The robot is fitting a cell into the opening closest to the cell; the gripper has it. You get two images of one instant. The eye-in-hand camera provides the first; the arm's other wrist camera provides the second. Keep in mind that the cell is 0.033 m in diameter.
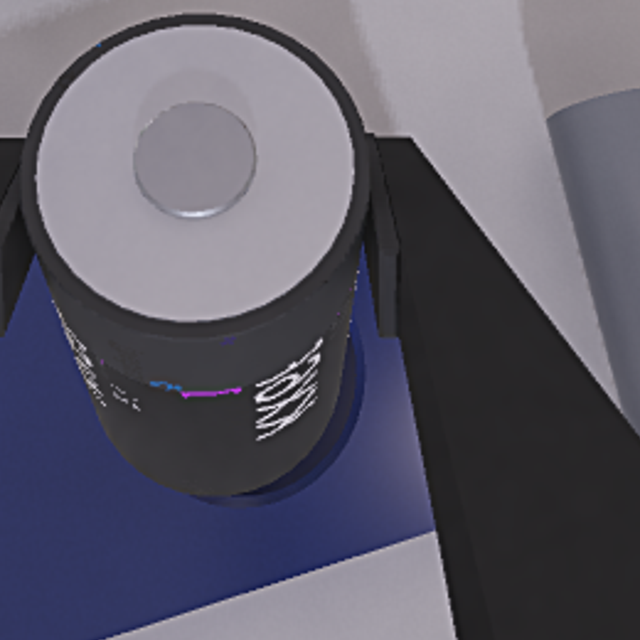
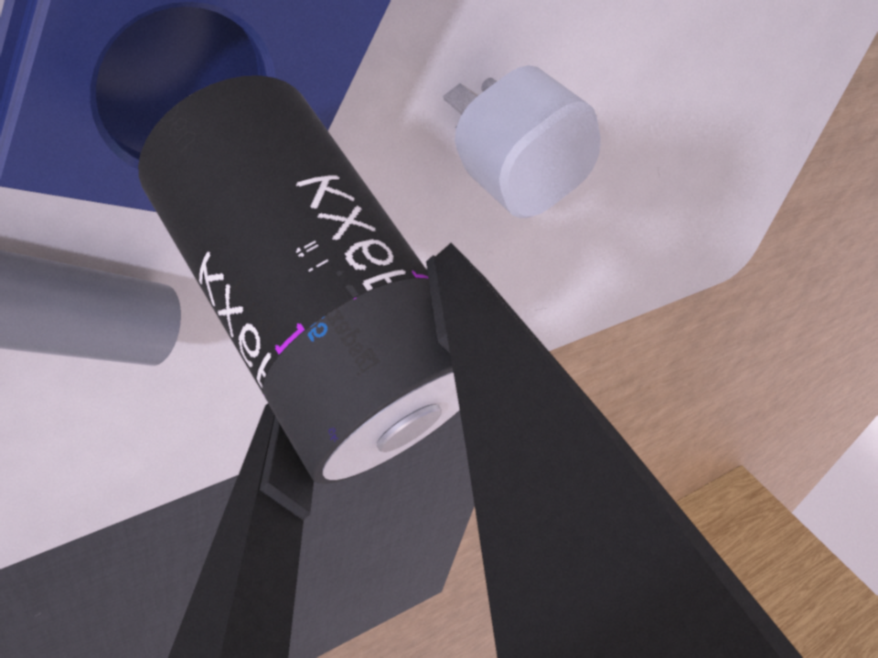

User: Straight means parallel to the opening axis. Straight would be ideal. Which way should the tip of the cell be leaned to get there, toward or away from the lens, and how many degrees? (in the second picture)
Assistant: Away from the lens, 16°
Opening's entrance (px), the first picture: (240, 369)
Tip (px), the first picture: (215, 361)
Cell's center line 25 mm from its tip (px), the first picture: (209, 295)
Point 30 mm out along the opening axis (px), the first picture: (199, 357)
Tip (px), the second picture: (227, 148)
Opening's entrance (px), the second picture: (189, 96)
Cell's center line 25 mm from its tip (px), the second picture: (294, 251)
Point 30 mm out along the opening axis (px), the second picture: (250, 177)
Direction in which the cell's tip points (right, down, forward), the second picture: [-0.54, -0.78, 0.31]
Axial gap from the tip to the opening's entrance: 19.7 mm
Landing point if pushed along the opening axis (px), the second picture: (189, 97)
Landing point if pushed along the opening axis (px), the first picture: (240, 368)
